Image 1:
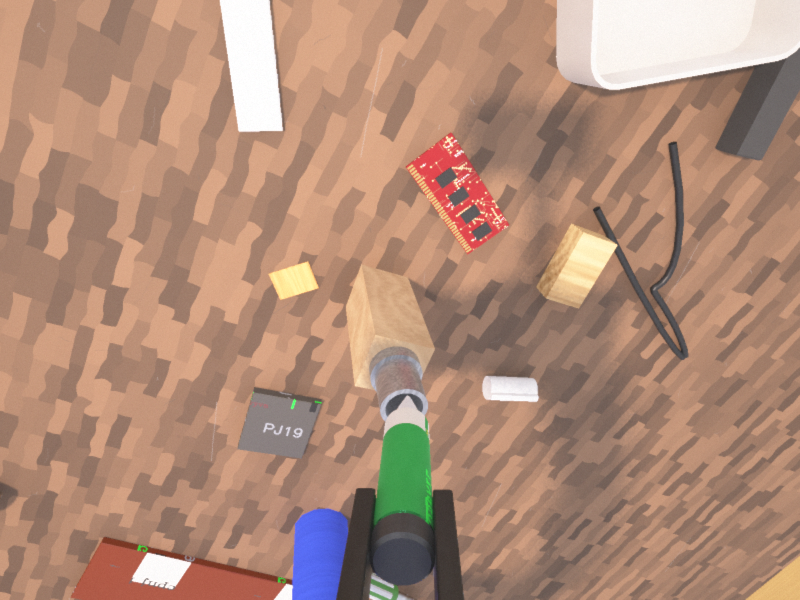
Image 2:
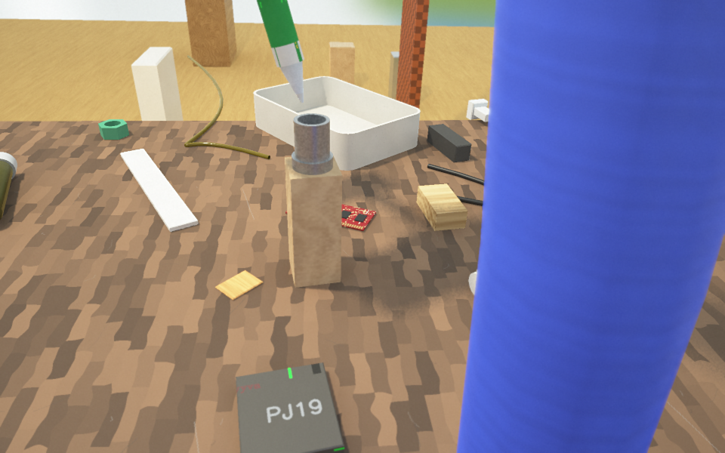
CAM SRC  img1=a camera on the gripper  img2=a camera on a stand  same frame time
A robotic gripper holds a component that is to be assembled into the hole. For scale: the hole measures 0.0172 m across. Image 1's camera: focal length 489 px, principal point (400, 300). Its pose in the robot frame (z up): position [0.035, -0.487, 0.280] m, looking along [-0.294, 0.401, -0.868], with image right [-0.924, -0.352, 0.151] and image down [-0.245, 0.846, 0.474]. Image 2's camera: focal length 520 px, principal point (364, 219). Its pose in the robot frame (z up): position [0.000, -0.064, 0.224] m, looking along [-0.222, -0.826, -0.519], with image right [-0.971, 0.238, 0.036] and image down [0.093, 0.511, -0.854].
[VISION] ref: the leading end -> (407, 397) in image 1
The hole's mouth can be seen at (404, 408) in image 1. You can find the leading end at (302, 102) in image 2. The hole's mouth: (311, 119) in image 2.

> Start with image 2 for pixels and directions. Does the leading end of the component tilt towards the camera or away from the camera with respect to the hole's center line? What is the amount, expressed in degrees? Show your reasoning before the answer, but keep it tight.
If it were straight, the component would be seen about 71° from end-on
It's seen about 78° from end-on
Its back end leans 78 - 71 = 7° away from the camera, so its leading end points towards the camera
Answer: Towards, 7°

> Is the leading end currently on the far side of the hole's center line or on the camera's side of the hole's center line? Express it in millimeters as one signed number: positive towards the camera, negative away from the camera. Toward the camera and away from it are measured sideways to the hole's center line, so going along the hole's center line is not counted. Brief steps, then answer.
Image 2: leading end at (302, 102), hole at (311, 119)
Image 1: leading end at (407, 397), hole at (404, 408)
Let g be the gap along the axis, d the offset away from image 2's camera, and s the offset to the right in image 2
s ≈ -5.4 mm
In image 2 it looks 10.1 mm out along the axis: 0.94 g + 0.35 d = 10.1
In image 1 it looks -4.1 mm out along the axis: 0.67 g - 0.58 d + 0.47 s = -4.1
Solving: g = 6.8 mm, d = 10.6 mm
Answer: -10.6

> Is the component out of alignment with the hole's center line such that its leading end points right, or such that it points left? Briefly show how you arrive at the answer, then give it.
Leading end at (302, 102)
50 mm back along its center line: (277, 17)
If it were straight, that would be at (300, 15)
The difference has a component of 23.4 px left
At about 1.8 px/mm, that's 23.4 / 1.8 = 13.0 mm
Its back end leans asin(13.0 / 50) = 15° that way, so its leading end points right
Answer: Right
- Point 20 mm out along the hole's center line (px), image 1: (411, 440)
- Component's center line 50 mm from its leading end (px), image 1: (405, 469)
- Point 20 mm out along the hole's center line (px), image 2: (311, 86)
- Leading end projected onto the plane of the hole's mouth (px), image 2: (302, 113)
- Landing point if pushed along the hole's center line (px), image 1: (405, 387)
